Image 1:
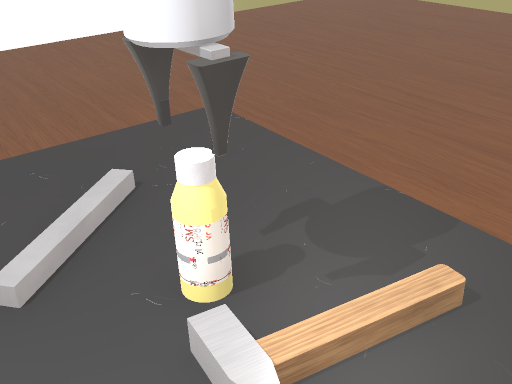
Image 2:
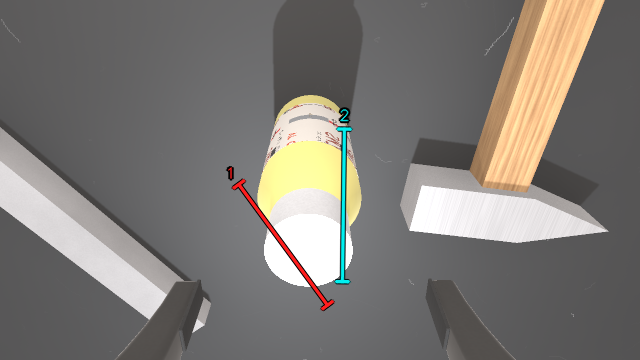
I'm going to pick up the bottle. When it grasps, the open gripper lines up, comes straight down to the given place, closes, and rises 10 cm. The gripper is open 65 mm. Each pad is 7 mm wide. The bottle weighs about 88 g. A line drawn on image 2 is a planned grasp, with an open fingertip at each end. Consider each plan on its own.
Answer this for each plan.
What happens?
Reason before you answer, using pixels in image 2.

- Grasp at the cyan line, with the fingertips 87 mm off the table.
Open fingertips: (344, 129) and (342, 281)
Way in: clear.
The fingers overlap it by 25 mm from their tips.
They meet a corner or a slope.
That's too steep for friction to hold.
Answer: It slips out of the fingers as they lift.

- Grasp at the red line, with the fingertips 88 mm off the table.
Open fingertips: (238, 184) and (327, 305)
Way in: clear.
The fingers overlap it by 24 mm from their tips.
They only catch its edge, so the first finger pushes it aside.
Answer: A finger catches its edge, and pushes it aside.
